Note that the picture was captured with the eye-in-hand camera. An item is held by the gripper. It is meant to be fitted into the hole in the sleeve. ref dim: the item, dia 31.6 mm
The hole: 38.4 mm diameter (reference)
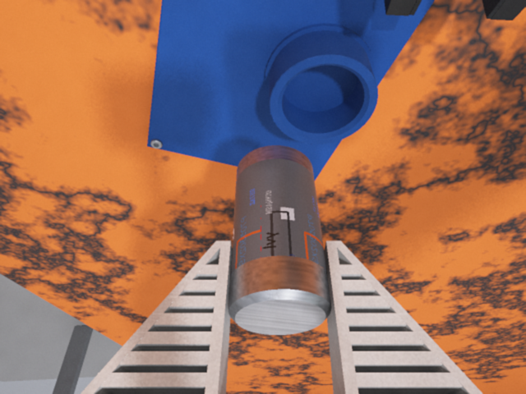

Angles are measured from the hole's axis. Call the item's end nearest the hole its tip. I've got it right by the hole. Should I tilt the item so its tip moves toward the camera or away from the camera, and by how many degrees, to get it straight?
Tip toward the camera, 2°

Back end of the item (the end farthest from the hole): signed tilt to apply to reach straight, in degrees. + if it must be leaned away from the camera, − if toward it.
2°

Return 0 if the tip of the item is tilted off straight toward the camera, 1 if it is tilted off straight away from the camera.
1

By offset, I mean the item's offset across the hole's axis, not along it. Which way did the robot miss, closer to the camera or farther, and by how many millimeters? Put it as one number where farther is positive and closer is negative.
+3.8 mm

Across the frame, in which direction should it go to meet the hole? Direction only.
right

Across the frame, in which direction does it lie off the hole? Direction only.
left
